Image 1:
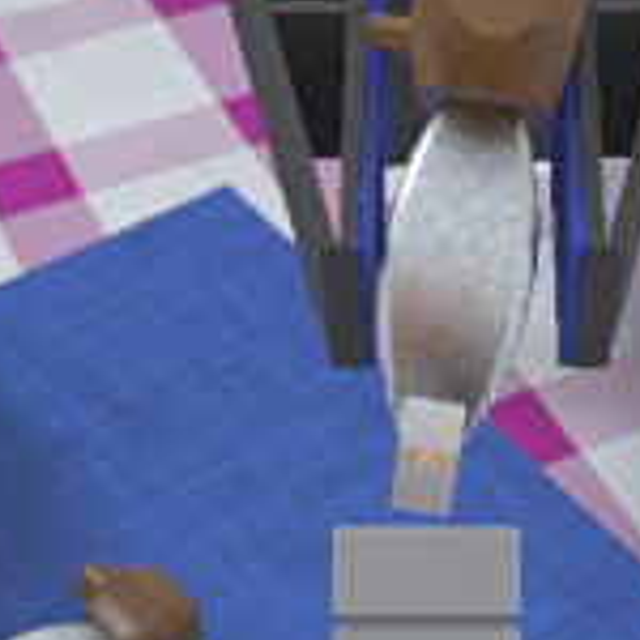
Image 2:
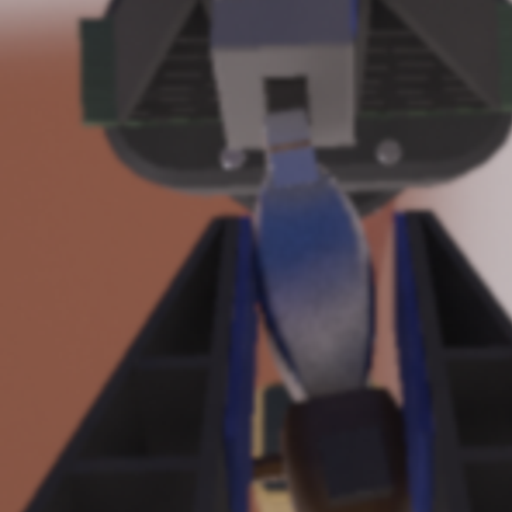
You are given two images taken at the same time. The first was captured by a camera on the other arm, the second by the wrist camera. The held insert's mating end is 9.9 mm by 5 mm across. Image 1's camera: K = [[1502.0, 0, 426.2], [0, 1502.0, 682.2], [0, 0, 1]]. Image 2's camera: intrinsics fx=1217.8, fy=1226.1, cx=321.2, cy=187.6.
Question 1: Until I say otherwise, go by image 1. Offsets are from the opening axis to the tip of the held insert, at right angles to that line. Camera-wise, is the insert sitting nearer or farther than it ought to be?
nearer
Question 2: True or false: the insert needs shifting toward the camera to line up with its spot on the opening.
False
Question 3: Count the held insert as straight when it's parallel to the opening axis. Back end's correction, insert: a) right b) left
b
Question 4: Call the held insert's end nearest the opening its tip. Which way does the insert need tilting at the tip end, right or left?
Right
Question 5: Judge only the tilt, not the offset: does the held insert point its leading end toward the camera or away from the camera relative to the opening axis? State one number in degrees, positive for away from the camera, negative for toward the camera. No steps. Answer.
+7
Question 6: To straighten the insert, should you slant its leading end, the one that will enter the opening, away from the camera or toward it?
toward
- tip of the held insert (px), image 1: (420, 509)
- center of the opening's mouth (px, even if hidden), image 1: (426, 532)
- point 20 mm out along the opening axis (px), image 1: (426, 306)
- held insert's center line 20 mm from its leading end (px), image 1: (457, 276)
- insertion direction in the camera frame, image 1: [0.00, 1.00, 0.04]
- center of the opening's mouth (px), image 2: (286, 101)
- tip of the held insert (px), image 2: (284, 130)
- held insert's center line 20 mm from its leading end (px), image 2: (314, 289)
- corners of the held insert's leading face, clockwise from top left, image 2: (262, 115), (303, 108), (304, 144), (266, 151)
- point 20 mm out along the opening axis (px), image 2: (288, 254)
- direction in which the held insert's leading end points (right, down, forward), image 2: [-0.18, -0.90, 0.40]
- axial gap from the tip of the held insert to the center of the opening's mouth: 1.8 mm
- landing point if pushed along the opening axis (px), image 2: (284, 117)
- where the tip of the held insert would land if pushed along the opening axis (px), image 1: (420, 530)
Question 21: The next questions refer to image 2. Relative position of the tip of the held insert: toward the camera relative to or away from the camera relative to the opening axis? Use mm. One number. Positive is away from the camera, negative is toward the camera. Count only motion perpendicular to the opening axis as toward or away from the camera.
+3.3
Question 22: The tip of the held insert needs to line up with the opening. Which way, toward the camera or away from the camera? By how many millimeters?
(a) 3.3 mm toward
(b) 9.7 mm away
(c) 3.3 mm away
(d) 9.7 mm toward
a
